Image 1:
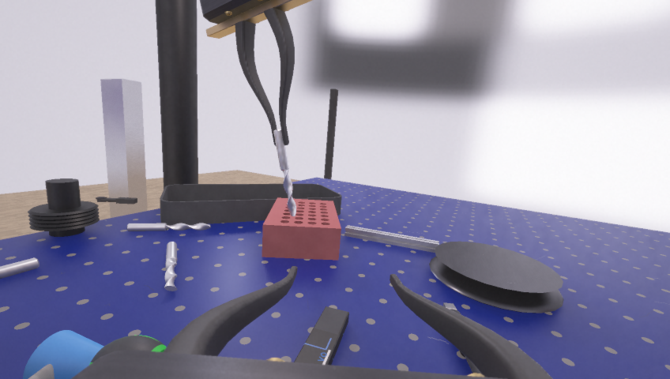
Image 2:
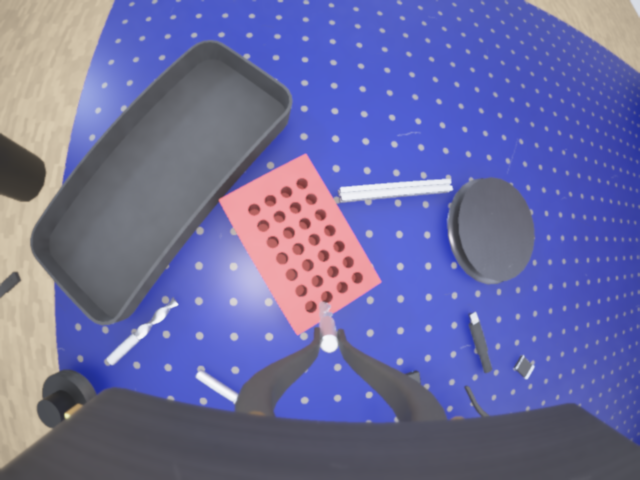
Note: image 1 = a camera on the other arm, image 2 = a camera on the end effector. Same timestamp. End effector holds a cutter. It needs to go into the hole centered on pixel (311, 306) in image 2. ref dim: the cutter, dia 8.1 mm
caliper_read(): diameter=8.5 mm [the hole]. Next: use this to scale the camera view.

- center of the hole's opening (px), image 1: (284, 221)
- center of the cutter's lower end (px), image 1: (293, 215)
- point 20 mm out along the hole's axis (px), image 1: (285, 200)
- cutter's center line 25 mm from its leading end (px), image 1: (288, 189)
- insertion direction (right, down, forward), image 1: [-0.08, 0.98, 0.19]
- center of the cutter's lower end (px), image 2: (324, 305)
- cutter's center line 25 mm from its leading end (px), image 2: (325, 314)
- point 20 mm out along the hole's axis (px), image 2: (316, 309)
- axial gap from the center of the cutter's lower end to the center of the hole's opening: 7 mm
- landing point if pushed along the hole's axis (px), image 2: (322, 304)
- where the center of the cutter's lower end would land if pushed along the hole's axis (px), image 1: (292, 223)

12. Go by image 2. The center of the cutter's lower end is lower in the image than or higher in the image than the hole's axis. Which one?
higher

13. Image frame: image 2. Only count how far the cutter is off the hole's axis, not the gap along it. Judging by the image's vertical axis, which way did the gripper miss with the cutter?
Up

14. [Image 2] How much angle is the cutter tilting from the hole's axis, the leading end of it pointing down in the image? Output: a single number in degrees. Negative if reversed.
-8

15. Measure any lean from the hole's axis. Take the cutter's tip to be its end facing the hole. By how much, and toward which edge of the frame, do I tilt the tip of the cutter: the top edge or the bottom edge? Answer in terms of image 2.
8° toward the bottom edge

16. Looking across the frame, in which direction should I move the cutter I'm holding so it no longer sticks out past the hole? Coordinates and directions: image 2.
To the left.

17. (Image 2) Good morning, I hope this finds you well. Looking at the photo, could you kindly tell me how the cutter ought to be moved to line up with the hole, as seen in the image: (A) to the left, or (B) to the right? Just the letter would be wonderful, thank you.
A

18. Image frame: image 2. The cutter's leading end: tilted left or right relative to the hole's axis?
right

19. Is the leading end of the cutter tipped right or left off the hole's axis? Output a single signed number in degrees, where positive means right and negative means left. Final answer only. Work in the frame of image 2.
+10
